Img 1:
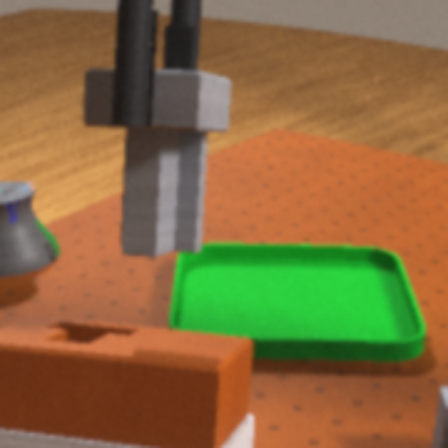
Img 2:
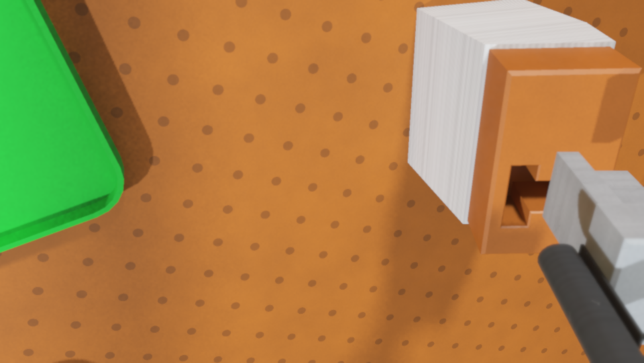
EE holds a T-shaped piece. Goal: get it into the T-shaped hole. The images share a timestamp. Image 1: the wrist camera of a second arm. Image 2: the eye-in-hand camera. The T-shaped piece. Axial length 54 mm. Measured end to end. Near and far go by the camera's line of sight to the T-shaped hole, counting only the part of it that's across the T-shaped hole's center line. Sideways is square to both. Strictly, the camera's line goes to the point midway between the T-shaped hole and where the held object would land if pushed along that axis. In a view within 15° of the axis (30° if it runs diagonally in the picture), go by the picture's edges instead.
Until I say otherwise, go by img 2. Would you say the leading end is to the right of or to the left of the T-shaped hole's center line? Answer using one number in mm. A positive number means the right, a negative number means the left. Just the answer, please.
+14.2

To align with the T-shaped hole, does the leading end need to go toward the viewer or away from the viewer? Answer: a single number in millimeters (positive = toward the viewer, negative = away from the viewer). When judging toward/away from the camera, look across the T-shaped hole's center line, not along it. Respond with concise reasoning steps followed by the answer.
Img 2: leading end at (585, 184), T-shaped hole at (542, 197)
Img 1: leading end at (151, 252), T-shaped hole at (83, 333)
Let g be the gap along the axis, d the offset away from img 2's camera, and s the offset to the right in img 2
s ≈ 14.2 mm
In img 2 it looks 3.0 mm out along the axis: 0.61 g + 0.79 d - 0.04 s = 3.0
In img 1 it looks 24.9 mm out along the axis: 0.98 g - 0.06 d - 0.19 s = 24.9
Solving: g = 27.2 mm, d = -16.5 mm
So: -16.5

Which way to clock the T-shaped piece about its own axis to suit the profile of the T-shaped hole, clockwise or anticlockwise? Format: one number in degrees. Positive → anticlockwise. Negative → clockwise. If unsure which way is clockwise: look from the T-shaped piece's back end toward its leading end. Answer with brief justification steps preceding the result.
Across its leading end, its midline runs from (550, 184) to (621, 184)
Matched to the T-shaped hole, that would run from (550, 184) to (621, 183)
So it's rolled about 1° clockwise
So: +1
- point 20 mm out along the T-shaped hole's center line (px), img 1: (84, 270)
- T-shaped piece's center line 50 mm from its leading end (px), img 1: (160, 86)
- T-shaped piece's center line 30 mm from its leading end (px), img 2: (629, 238)
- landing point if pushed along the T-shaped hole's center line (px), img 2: (555, 146)
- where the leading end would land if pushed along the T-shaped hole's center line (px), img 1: (147, 340)

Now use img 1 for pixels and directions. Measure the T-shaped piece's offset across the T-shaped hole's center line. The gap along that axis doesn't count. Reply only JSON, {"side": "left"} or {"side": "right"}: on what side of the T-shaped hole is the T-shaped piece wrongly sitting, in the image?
{"side": "right"}

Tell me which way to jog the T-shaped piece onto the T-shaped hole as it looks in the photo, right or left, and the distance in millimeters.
Left, 20.0 millimeters
